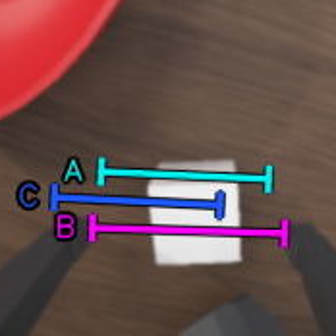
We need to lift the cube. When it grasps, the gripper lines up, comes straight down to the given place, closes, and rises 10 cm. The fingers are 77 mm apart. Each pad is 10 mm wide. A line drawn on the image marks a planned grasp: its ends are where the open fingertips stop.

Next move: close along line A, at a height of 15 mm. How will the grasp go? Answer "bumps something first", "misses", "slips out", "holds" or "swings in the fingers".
holds
